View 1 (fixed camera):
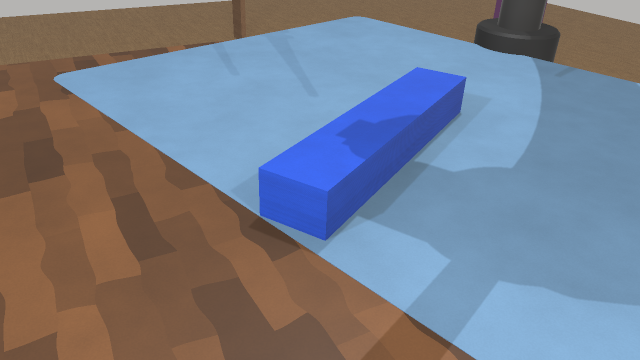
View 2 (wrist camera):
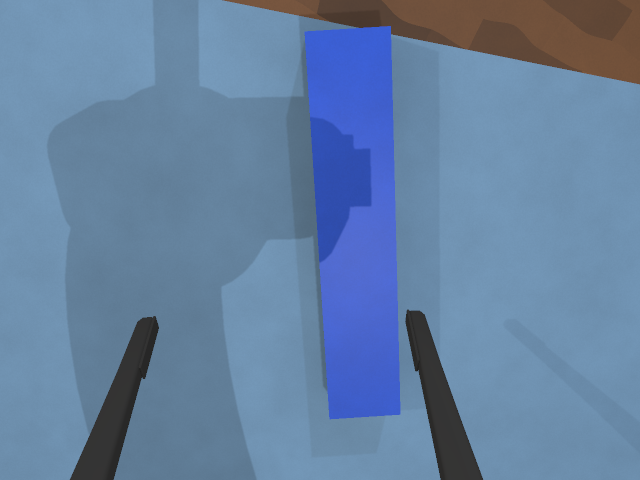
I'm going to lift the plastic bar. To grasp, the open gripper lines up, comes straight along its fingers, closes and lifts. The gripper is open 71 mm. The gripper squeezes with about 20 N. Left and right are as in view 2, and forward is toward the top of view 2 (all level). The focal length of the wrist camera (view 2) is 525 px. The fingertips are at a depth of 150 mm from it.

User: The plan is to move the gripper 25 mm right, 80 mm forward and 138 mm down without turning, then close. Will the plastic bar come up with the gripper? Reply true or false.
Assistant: true

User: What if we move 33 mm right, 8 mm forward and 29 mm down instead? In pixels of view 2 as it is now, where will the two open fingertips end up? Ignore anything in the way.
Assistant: [279, 263] and [489, 258]

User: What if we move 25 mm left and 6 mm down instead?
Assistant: [77, 313] and [317, 307]

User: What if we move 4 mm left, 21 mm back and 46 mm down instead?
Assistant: [186, 324] and [372, 319]
